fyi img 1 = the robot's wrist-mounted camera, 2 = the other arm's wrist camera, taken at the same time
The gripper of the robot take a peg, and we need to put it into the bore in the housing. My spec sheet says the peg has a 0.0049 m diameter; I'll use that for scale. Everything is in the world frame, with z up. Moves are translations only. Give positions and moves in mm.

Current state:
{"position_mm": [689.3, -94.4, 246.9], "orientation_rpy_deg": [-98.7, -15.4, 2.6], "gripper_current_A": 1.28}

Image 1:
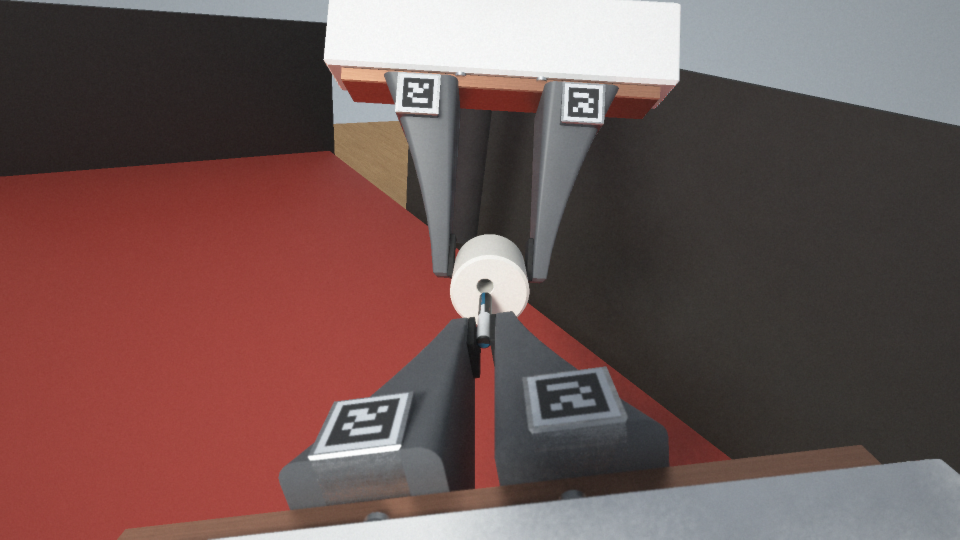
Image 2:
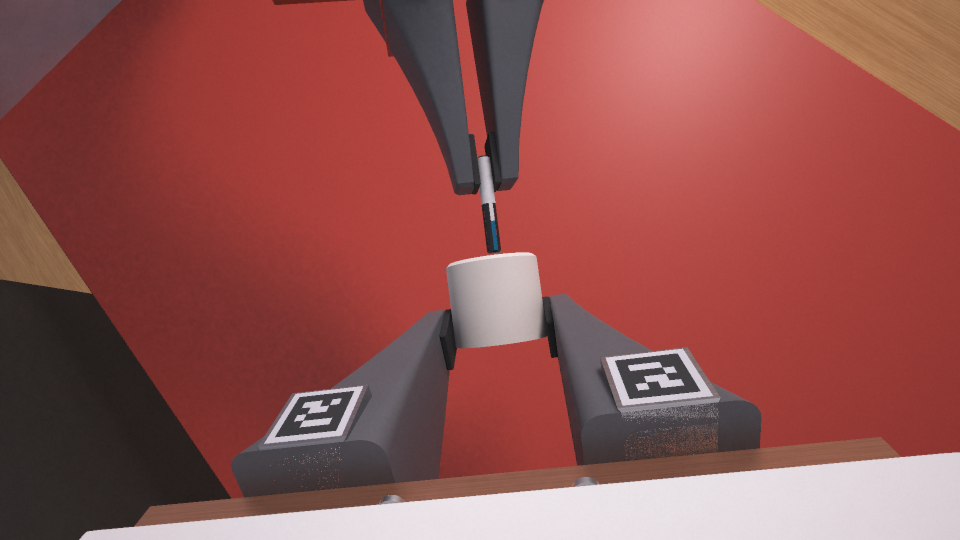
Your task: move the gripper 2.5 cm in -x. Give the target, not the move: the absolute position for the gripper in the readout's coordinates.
[664.3, -94.4, 246.9]
